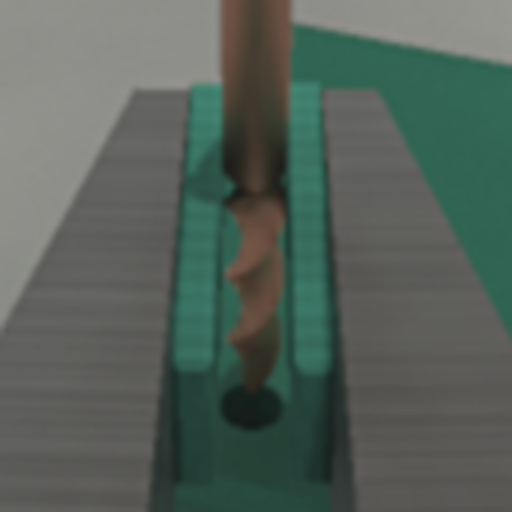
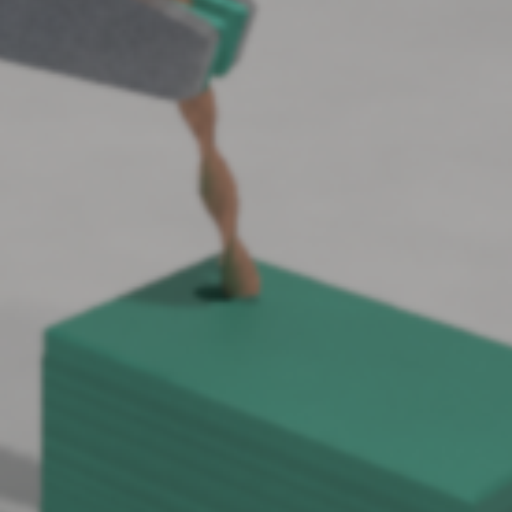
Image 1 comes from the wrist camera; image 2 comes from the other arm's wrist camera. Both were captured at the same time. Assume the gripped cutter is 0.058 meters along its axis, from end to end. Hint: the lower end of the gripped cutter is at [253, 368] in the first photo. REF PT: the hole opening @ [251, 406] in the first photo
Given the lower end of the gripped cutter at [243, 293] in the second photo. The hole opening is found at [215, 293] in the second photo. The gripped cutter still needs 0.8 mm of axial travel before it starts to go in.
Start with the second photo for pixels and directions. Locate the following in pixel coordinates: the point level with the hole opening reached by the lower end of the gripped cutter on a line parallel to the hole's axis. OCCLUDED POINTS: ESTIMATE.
[243, 299]

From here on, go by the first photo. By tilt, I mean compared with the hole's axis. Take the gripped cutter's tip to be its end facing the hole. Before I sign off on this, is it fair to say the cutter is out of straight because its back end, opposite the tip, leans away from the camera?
No

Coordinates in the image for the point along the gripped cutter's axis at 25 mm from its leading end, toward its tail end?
[254, 217]

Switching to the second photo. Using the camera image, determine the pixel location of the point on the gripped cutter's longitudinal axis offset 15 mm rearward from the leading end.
[212, 169]

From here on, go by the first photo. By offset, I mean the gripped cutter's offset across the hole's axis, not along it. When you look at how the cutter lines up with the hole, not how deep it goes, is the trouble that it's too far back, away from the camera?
Yes

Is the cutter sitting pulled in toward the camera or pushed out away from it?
Pushed out away from the camera, 3.4 mm.

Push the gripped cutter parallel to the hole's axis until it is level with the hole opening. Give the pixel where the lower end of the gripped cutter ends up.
[253, 374]

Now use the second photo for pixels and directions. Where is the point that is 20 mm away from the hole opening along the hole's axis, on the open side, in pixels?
[222, 129]

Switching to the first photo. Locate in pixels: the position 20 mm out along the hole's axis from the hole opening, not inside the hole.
[252, 227]

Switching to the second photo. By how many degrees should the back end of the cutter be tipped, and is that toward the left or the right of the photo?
16°, toward the right.
